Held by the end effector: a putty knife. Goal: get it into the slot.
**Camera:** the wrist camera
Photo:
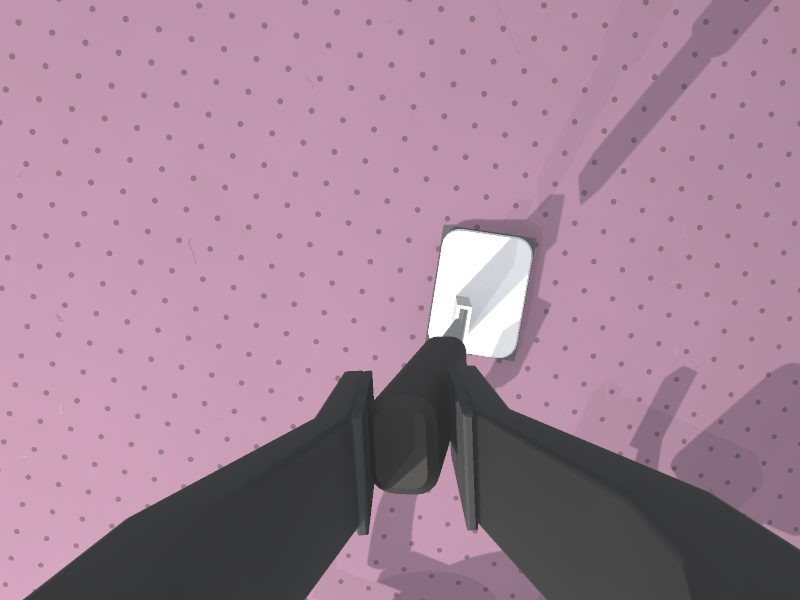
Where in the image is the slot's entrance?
(460, 331)

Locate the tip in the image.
(460, 337)

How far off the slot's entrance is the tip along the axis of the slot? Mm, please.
Unclear from nearly end-on: roughly 6 to 31 mm. A side view would settle it.

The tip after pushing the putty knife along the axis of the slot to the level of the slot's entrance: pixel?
(460, 332)

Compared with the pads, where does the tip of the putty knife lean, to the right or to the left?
Right

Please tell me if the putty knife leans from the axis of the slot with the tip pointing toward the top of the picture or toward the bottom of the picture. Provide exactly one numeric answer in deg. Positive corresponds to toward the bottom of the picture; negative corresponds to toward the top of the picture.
1

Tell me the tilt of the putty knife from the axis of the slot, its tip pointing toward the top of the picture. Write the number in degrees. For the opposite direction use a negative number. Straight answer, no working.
-1

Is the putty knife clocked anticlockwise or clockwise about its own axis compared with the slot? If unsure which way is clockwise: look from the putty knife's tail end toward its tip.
Anticlockwise

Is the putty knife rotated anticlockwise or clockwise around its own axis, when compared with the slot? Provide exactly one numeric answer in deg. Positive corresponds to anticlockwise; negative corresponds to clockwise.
11

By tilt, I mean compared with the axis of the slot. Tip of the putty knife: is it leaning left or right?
Right.

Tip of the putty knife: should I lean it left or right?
Left.
